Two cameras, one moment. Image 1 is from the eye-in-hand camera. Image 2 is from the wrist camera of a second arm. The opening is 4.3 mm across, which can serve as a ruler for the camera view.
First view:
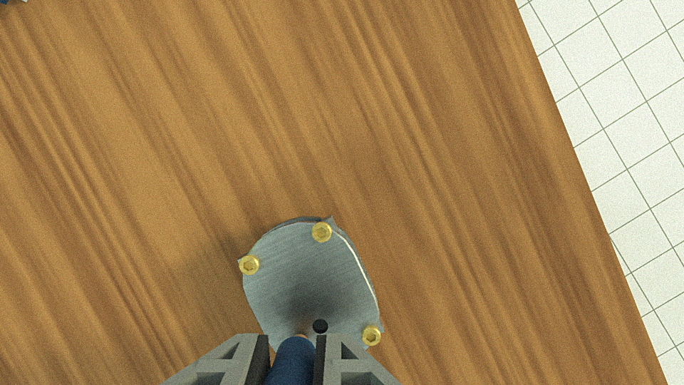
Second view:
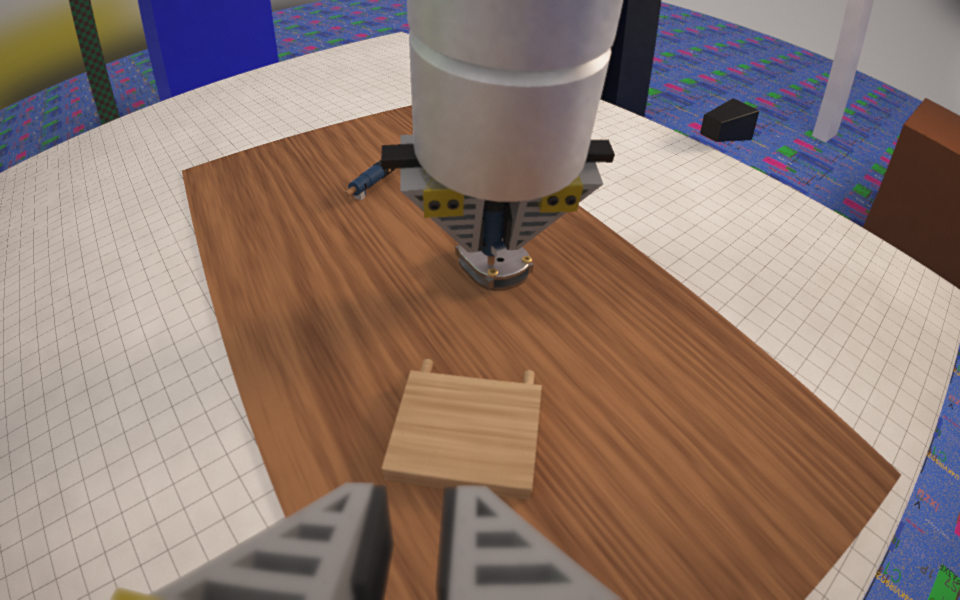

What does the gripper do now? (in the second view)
Move the held piece 4.9 mm right and 4.5 mm away from the camera. Then push it straight in.
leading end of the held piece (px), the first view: (300, 340)
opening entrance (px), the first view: (320, 326)
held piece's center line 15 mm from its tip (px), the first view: (293, 371)
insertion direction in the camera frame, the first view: [0.01, -0.12, 0.99]
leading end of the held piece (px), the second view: (491, 262)
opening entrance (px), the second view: (500, 259)
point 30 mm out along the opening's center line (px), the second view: (502, 212)
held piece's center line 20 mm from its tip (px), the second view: (492, 231)
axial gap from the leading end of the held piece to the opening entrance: 1.1 mm
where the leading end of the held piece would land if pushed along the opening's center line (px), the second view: (491, 264)
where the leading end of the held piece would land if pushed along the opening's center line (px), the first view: (300, 338)
